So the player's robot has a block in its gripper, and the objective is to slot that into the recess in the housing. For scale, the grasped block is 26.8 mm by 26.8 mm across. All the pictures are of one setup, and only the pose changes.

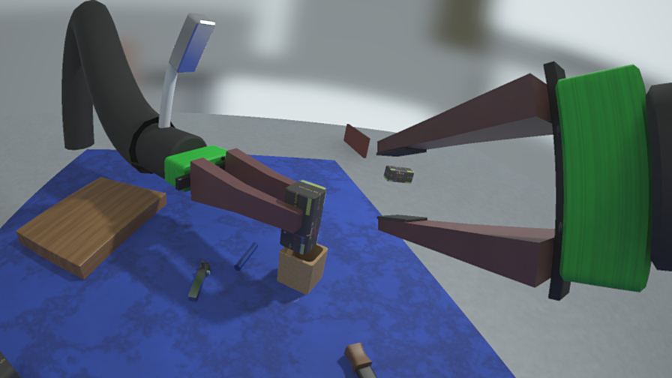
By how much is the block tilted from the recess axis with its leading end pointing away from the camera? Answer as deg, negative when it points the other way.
0.0
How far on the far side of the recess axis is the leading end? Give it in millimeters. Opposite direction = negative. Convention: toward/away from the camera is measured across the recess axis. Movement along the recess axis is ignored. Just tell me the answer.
-6.6
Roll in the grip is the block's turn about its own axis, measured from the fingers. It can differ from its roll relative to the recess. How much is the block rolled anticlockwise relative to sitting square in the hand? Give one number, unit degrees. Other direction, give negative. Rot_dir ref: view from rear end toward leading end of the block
2.0
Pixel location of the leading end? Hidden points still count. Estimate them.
(298, 243)

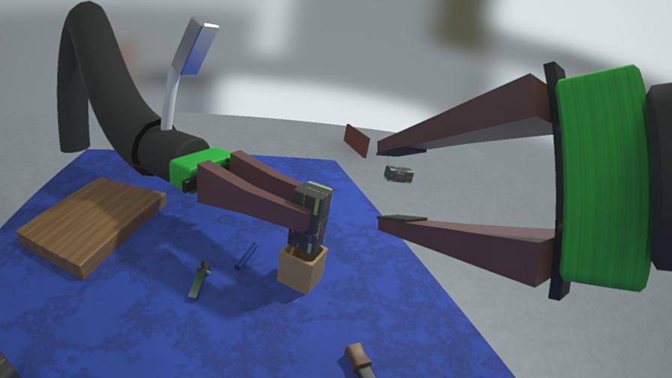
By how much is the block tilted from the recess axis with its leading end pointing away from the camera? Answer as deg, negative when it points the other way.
0.0
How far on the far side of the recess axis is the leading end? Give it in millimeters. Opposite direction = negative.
0.0
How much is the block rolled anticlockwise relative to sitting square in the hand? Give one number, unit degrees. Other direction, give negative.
0.0
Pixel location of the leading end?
(305, 242)

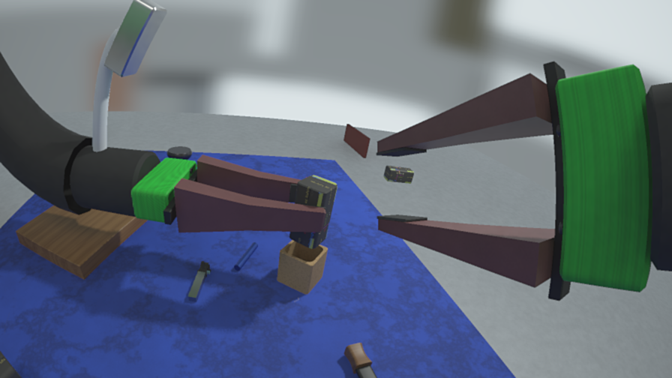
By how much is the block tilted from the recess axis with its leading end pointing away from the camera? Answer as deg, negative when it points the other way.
0.5
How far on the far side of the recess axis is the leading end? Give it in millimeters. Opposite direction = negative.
-2.2
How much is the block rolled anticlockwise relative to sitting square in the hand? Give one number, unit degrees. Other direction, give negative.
-31.0
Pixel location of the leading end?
(307, 238)

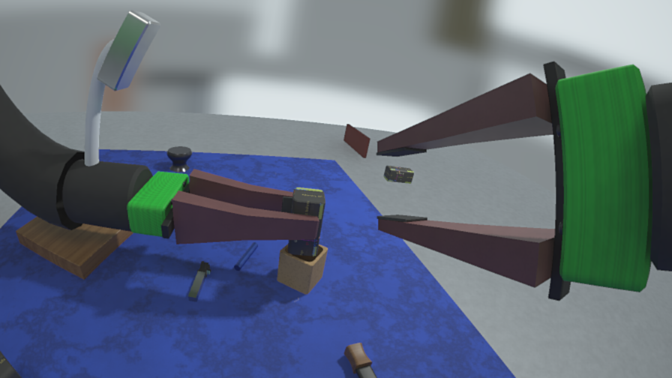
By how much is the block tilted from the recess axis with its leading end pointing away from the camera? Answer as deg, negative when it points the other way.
0.3
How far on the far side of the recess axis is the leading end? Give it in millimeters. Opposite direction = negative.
0.8
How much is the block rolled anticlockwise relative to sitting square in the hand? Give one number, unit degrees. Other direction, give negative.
-3.5
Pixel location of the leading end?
(302, 247)

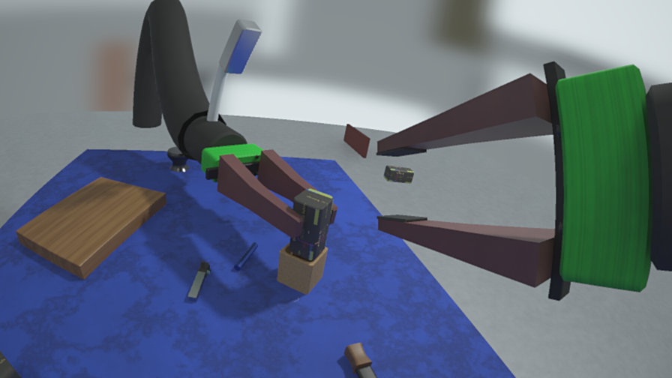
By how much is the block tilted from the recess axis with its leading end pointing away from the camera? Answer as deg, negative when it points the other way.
3.7
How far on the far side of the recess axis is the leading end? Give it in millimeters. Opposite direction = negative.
-1.0
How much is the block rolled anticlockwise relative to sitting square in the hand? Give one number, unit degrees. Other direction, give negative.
18.4
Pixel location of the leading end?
(307, 248)

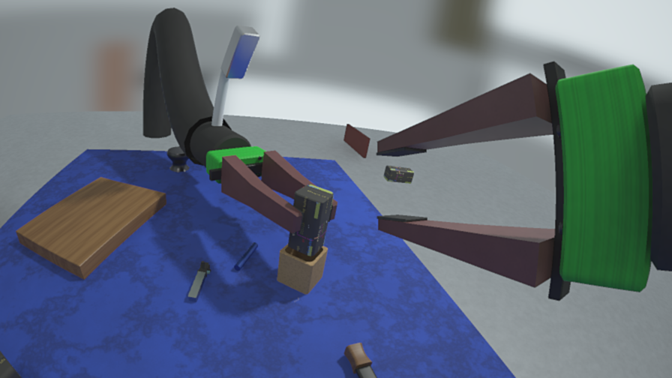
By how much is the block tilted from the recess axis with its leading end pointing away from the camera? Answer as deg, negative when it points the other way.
-0.1
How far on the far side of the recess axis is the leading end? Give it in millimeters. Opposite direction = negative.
0.7
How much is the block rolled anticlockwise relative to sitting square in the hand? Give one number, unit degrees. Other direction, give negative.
21.0
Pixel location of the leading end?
(305, 245)

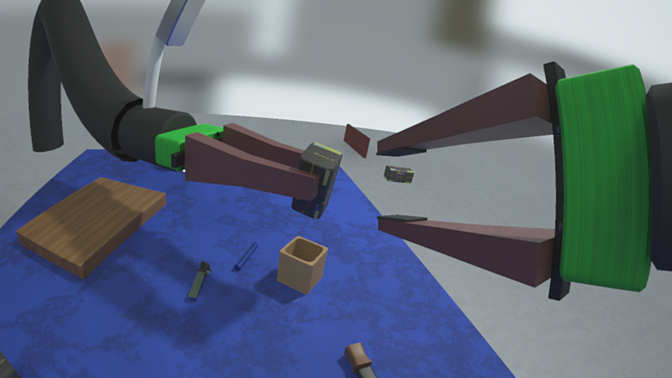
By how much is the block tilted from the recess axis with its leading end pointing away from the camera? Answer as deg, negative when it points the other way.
18.3
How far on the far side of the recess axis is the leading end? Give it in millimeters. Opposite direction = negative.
1.7
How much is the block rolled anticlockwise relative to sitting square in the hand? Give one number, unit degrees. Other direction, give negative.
2.8
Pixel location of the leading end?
(309, 205)
